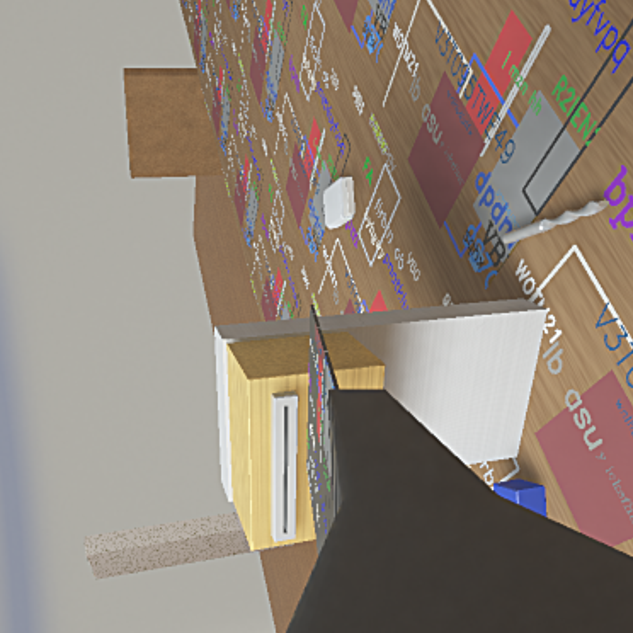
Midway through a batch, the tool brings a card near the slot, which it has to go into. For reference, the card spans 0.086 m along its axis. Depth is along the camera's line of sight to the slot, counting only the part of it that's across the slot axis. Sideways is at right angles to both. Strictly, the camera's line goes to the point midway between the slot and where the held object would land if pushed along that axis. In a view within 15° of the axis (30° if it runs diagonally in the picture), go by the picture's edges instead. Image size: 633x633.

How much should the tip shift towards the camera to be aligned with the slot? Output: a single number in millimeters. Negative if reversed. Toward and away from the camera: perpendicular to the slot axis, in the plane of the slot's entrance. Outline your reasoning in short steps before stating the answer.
Tip at (309, 389), slot at (285, 473)
Gap along the axis ≈ 15.2 mm
Pushed straight in, it lands at (295, 371)
Its miss has a component of 80.5 px closer to the camera
Scale that way ≈ 2.42 px/mm
Offset = 80.5 / 2.42 = 33.3 mm
Answer: -33.3

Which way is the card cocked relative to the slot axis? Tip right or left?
right

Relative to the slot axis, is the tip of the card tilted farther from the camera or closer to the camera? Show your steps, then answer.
If it were straight, the card would be seen about 31° from end-on
It's seen about 21° from end-on
Its rear end leans 31 - 21 = 10° closer to the camera, so its tip points farther from the camera
Answer: farther

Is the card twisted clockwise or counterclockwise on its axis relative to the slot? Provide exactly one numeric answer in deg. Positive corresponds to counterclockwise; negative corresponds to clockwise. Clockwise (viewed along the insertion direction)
0
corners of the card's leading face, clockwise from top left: (310, 309), (313, 309), (309, 461), (306, 461)
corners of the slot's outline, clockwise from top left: (284, 407), (288, 407), (287, 531), (283, 532)
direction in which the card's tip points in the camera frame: [0.01, -0.38, 0.92]
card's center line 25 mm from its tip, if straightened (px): (338, 425)
